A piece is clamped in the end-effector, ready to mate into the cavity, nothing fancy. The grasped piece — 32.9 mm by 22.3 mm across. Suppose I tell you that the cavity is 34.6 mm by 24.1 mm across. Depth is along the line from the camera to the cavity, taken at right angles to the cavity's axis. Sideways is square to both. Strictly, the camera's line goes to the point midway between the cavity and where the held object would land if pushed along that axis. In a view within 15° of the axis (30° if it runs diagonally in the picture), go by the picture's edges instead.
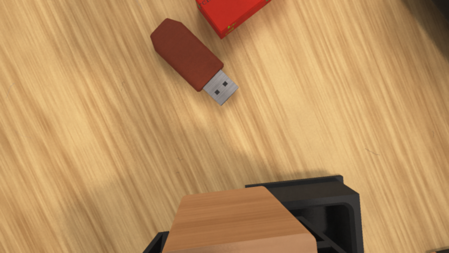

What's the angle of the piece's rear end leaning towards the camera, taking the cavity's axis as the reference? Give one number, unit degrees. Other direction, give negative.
3
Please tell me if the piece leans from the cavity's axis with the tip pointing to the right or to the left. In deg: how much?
Left, 5°
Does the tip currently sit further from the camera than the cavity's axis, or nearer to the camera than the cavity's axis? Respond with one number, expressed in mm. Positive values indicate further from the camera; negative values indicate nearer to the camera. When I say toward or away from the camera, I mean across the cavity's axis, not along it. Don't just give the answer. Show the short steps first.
Tip at (227, 219), cavity at (310, 238)
Gap along the axis ≈ 9.1 mm
Pushed straight in, it lands at (226, 211)
Its miss has a component of 53.2 px nearer to the camera
Scale that way ≈ 2.39 px/mm
Offset = 53.2 / 2.39 = 22.3 mm
=> -22.3
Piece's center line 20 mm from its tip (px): (231, 239)
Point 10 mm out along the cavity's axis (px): (317, 249)
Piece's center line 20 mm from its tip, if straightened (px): (227, 243)
